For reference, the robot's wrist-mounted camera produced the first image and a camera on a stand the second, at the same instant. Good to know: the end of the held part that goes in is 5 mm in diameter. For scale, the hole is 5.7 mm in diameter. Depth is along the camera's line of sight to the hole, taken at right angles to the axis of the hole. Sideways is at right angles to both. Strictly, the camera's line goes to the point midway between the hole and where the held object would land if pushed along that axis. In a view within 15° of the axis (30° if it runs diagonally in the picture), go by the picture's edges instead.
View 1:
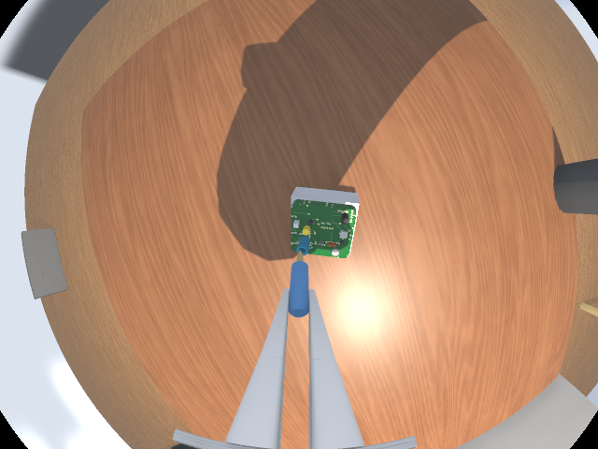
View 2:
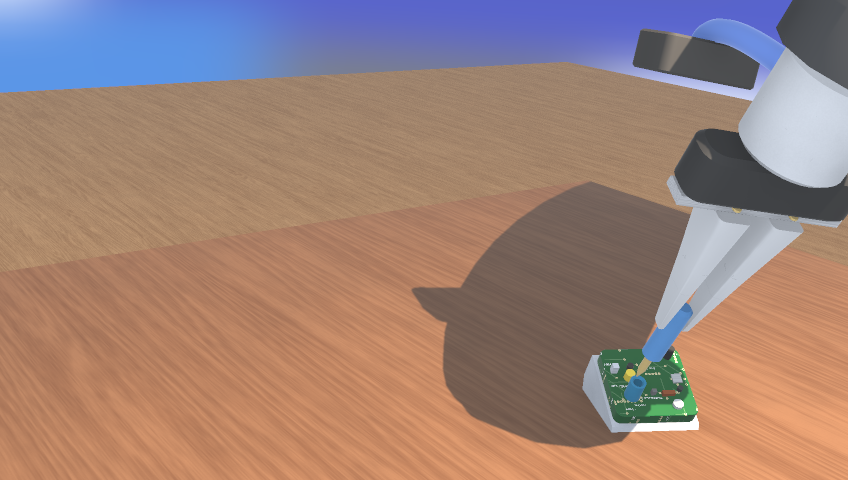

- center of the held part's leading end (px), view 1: [300, 250]
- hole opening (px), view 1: [302, 251]
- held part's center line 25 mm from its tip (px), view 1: [299, 270]
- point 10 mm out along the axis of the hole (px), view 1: [299, 258]
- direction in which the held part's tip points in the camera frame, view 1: [0.02, -0.49, 0.87]
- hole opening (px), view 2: [638, 381]
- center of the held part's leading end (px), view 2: [636, 376]
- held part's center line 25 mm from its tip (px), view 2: [654, 350]
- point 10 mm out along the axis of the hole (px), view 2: [643, 372]
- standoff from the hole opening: 2.4 mm
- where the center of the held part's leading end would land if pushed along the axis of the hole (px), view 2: [635, 378]
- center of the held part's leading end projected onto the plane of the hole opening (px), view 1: [300, 248]
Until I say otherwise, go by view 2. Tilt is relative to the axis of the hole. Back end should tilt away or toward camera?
toward
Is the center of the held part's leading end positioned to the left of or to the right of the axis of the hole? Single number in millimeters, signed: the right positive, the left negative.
-2.4
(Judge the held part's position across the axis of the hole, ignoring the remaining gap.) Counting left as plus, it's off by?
2.4 mm
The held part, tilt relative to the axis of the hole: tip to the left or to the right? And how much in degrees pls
6° left
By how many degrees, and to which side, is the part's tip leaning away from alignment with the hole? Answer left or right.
6 degrees, left
